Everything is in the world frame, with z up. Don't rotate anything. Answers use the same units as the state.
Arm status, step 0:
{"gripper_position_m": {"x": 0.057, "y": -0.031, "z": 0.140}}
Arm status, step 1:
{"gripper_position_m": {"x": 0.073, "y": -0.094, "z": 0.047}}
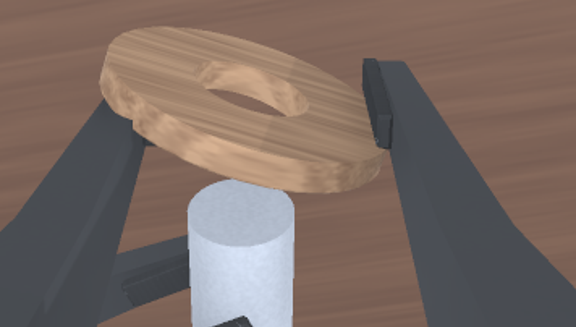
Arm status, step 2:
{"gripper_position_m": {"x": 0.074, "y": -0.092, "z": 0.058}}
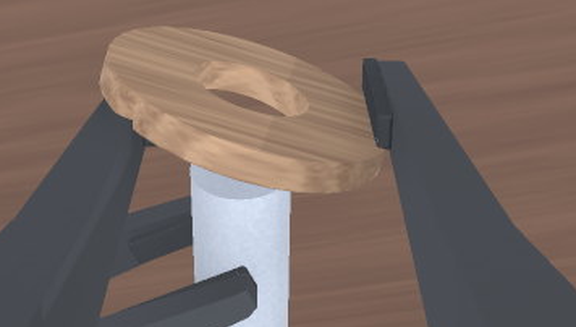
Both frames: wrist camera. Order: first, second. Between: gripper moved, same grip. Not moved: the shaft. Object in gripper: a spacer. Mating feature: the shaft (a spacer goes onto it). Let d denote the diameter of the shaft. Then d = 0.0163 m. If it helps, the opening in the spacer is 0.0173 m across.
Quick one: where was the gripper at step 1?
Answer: {"x": 0.073, "y": -0.094, "z": 0.047}
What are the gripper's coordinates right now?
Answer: {"x": 0.074, "y": -0.092, "z": 0.058}
